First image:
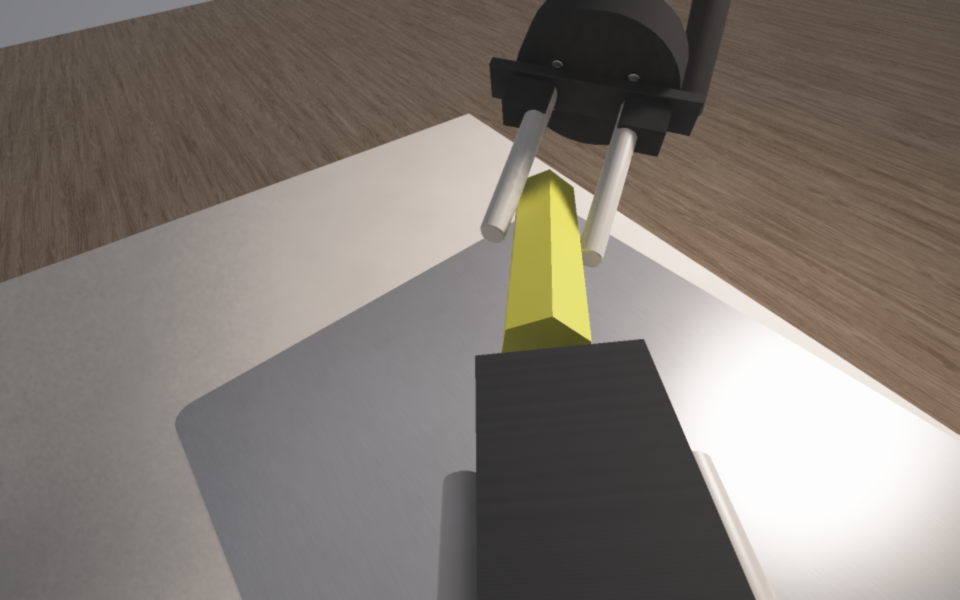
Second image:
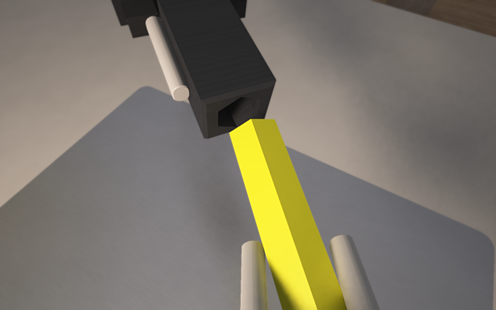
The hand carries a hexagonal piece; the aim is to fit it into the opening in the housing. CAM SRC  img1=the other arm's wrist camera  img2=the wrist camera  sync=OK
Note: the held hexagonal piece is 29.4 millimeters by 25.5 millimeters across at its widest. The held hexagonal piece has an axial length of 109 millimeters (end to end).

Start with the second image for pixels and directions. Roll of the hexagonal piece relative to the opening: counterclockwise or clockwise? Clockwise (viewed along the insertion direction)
counterclockwise
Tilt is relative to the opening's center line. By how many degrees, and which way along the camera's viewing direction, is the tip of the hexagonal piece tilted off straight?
1.9° away from the camera
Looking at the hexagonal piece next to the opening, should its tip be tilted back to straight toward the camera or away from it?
Its tip should be tilted back toward the camera.
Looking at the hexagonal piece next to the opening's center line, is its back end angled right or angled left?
left
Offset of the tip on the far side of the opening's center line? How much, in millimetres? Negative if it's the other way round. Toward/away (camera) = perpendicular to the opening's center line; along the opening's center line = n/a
0.0
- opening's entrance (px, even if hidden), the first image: [559, 391]
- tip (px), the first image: [544, 353]
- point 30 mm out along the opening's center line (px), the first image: [545, 323]
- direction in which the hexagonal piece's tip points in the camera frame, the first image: [-0.10, 0.60, -0.80]
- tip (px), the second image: [253, 132]
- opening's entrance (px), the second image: [238, 113]
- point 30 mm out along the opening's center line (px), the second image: [260, 156]
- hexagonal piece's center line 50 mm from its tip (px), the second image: [282, 219]
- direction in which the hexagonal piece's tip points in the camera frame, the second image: [-0.28, -0.88, 0.38]
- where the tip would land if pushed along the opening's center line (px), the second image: [242, 111]
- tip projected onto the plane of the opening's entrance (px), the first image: [550, 390]
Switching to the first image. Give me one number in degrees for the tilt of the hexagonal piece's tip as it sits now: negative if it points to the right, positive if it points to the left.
+6.7°
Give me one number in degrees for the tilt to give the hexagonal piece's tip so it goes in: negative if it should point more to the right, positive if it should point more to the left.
-6.7°
